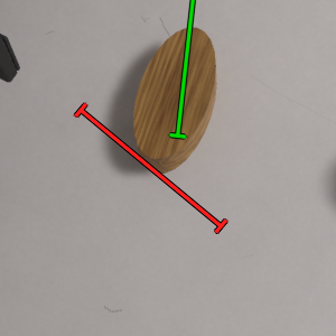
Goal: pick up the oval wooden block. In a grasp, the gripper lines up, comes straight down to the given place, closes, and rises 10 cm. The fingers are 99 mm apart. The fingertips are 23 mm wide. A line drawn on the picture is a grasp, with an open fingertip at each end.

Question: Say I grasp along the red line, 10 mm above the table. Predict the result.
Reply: It slips out as the fingers close.
